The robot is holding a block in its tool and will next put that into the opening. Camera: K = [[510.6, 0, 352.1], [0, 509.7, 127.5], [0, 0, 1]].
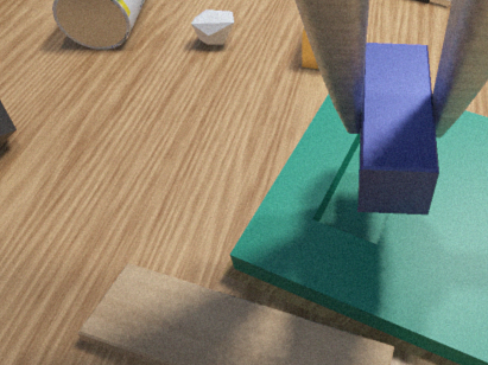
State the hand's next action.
Turn the block 20.3° clockwise, as seen from its back end. Move the block 5.1 mm left and 9.0 mm away from the camera. Then push it straight in.
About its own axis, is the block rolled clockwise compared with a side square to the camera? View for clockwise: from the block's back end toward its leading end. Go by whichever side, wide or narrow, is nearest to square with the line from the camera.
No
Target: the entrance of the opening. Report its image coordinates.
(371, 173)
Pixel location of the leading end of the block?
(391, 147)
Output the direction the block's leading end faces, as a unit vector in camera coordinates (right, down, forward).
[-0.03, 0.64, 0.76]
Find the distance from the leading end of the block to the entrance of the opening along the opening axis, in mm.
27.5 mm
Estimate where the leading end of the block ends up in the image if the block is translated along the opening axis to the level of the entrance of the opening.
(384, 197)
